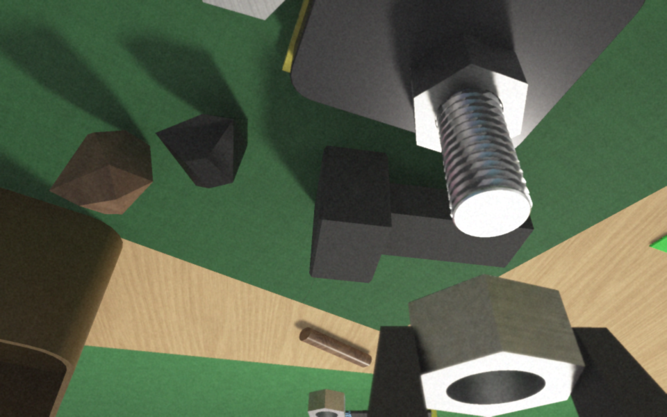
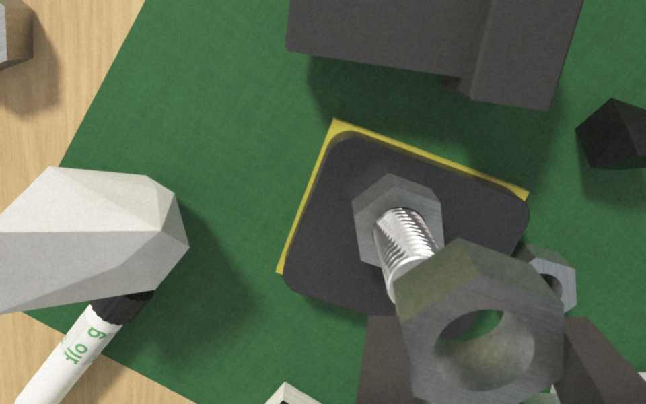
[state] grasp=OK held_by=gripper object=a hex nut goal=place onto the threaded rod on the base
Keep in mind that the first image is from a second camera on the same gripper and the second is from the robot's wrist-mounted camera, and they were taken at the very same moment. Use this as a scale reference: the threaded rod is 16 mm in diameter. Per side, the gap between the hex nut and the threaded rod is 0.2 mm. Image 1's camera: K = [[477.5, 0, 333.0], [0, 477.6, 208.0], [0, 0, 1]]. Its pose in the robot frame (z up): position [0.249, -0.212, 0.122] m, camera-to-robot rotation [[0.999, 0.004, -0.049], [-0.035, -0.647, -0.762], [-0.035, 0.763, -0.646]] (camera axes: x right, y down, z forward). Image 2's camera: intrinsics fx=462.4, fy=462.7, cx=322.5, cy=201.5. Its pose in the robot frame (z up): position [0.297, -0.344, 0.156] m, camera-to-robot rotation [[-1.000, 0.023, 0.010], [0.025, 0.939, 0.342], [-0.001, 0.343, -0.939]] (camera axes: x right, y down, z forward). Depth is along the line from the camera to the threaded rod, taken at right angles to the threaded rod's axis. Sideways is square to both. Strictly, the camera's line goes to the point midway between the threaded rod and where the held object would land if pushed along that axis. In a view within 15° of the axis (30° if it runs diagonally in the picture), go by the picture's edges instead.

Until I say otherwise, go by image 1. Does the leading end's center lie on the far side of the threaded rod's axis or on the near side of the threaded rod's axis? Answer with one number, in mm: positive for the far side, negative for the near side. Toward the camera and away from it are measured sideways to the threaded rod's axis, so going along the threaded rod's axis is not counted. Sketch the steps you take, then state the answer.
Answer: Image 1: leading end at [479, 315], threaded rod at [491, 215]
Image 2: leading end at [462, 305], threaded rod at [420, 285]
Let g be the gap along the axis, d the offset away from image 1's camera, and s the offset to the right in image 1
s ≈ -6.0 mm
In image 1 it looks 17.8 mm out along the axis: 0.79 g + 0.61 d + 0.02 s = 17.8
In image 2 it looks 6.2 mm out along the axis: 0.53 g - 0.84 d - 0.05 s = 6.2
Solving: g = 18.9 mm, d = 4.9 mm
Answer: 4.9
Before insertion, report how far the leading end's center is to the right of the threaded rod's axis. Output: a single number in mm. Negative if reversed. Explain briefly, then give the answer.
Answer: Leading end at [479, 315], threaded rod at [491, 215]
Gap along the axis ≈ 18.9 mm
Pushed straight on, it lands at [464, 234]
Its miss has a component of 30.2 px left
Scale that way ≈ 5.03 px/mm
Offset = 30.2 / 5.03 = 6.0 mm
Answer: -6.0
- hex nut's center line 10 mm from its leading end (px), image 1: [490, 367]
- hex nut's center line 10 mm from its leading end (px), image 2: [477, 338]
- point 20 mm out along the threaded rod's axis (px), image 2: [440, 338]
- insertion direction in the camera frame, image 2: [0.00, -0.34, 0.94]
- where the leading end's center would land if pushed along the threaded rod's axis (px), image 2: [439, 260]
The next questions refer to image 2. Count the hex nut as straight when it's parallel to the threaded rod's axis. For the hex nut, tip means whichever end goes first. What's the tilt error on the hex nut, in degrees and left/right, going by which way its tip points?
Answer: 2° right
